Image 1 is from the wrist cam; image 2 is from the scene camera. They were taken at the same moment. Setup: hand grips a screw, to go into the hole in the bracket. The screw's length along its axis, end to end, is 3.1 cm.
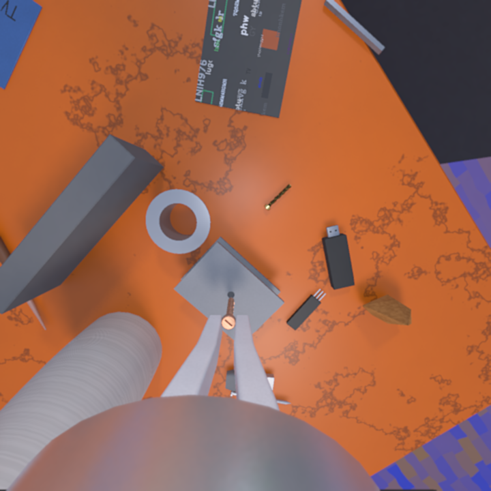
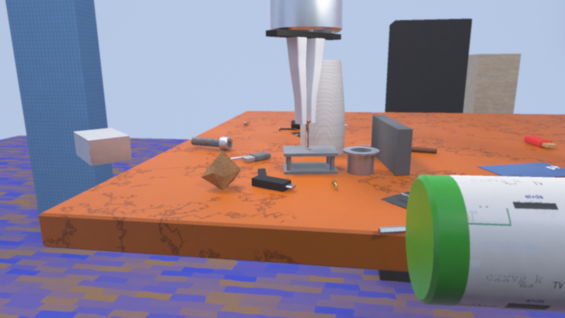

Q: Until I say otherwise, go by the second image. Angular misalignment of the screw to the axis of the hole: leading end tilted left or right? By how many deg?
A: 0°

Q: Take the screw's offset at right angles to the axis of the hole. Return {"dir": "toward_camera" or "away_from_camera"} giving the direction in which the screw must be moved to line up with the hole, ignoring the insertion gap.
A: {"dir": "toward_camera"}

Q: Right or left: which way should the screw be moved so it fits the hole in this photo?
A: right

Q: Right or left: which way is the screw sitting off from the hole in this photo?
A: left

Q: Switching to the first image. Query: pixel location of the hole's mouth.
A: [231, 294]

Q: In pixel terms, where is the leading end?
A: [231, 300]

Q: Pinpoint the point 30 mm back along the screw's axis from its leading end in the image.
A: [228, 322]

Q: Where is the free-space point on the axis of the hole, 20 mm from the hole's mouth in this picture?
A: [229, 307]

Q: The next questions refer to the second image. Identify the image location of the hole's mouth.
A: [309, 149]

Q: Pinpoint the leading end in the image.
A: [307, 147]

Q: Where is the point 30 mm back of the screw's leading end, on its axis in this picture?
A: [307, 120]

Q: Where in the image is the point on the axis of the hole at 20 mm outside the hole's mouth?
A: [309, 131]

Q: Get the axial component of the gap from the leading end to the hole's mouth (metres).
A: 0.0015 m

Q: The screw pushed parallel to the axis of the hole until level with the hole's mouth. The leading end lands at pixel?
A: [307, 149]

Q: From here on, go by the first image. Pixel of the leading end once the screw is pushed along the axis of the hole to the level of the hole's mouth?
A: [231, 299]
